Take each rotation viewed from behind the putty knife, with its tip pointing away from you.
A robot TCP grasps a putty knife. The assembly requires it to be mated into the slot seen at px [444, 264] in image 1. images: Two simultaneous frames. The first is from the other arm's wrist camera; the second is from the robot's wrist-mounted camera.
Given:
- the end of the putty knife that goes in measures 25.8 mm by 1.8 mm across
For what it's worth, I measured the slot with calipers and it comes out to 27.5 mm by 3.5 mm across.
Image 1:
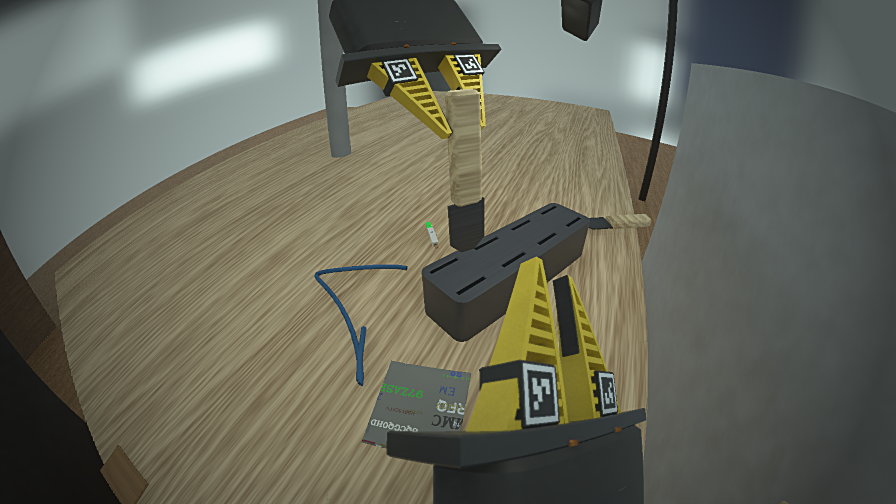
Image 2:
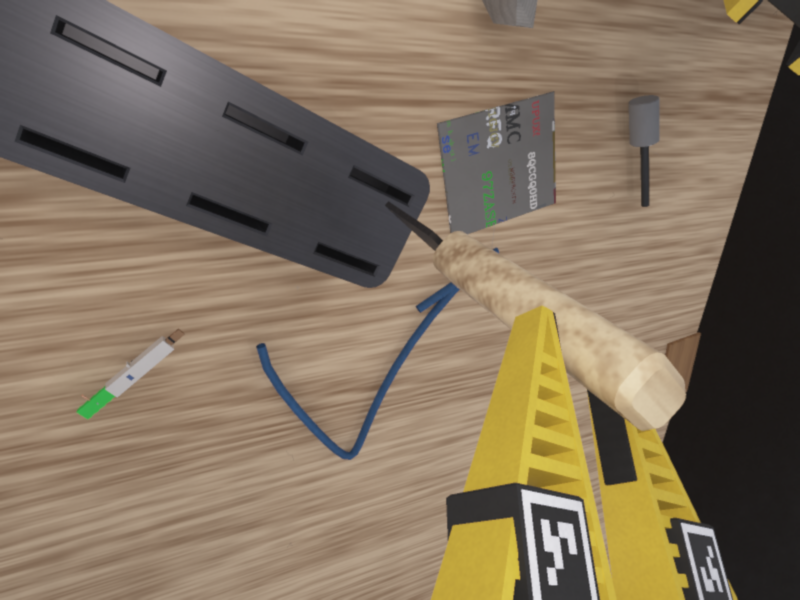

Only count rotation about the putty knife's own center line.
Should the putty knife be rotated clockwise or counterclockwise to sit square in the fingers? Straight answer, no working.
counterclockwise
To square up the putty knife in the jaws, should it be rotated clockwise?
no
